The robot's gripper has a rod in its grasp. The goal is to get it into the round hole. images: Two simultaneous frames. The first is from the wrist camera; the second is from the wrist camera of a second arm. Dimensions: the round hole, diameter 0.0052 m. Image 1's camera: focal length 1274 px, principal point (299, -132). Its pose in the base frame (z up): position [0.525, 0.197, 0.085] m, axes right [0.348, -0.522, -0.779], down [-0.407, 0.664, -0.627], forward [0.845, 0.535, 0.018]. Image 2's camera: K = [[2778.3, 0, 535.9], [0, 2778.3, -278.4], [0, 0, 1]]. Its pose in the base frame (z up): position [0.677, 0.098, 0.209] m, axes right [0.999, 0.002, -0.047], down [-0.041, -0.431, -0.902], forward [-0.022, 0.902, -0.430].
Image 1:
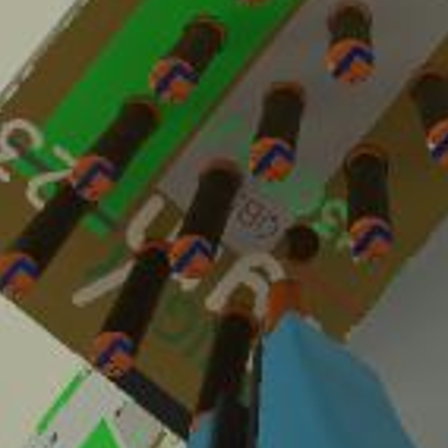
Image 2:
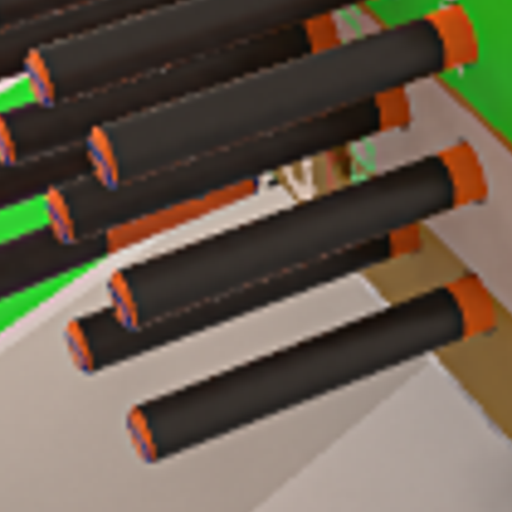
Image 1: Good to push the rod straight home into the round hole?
No. Tilt the rod's tail end 3 deg to the left, pivoting on its tip. Move the rod 1.2 mm to the right and 4.6 mm toward the viewer. Then guide it straight in.
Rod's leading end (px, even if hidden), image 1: (285, 296)
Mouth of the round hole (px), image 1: (300, 245)
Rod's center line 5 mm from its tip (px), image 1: (285, 309)
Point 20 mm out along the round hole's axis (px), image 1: (295, 297)
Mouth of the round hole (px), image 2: (337, 153)
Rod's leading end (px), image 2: (251, 168)
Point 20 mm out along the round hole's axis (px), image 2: (148, 222)
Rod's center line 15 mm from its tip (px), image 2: (112, 225)
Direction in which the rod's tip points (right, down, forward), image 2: [0.84, -0.29, 0.46]
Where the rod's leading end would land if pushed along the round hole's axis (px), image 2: (318, 144)
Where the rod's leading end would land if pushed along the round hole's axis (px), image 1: (288, 277)
